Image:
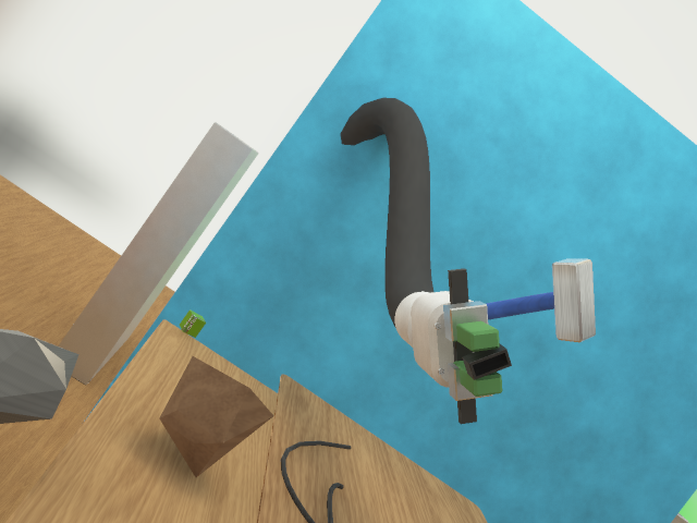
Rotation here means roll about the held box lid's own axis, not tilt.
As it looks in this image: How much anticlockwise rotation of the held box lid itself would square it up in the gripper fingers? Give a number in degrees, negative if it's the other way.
-14.2

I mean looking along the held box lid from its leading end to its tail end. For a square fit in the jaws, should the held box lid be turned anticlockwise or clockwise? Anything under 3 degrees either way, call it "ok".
Clockwise

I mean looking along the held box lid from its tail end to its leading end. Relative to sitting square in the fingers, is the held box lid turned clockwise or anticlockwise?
Clockwise

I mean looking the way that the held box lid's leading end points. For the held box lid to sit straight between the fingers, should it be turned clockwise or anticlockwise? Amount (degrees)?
Anticlockwise, 14.2 degrees

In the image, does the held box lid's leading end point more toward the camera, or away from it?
Toward
